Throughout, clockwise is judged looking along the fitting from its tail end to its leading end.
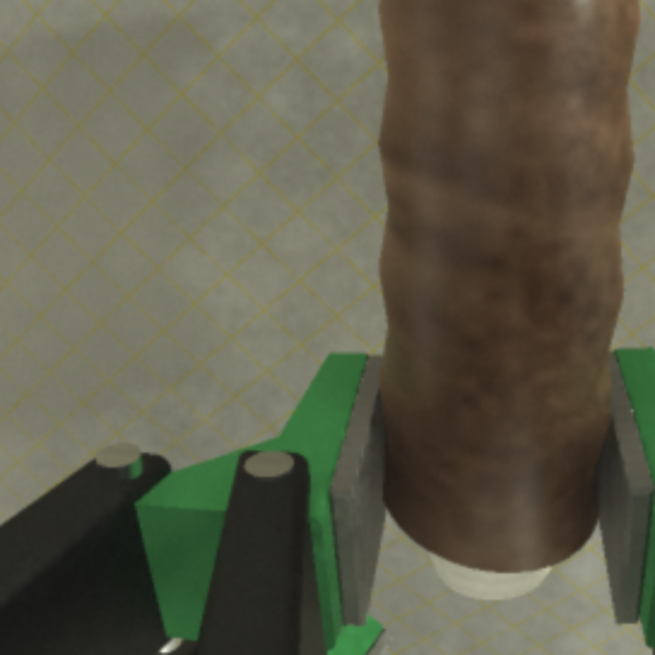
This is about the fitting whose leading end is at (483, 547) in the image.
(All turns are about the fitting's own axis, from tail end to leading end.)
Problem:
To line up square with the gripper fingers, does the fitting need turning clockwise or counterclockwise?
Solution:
clockwise
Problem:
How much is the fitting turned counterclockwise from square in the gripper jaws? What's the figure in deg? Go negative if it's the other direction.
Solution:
17.2
